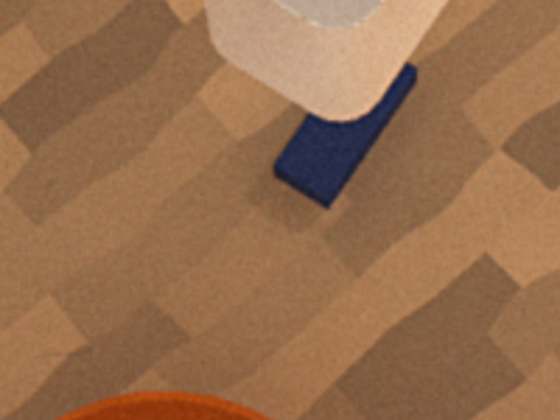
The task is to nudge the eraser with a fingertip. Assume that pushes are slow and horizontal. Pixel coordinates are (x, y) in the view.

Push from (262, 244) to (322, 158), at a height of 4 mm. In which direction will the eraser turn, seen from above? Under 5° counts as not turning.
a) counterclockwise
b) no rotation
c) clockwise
b
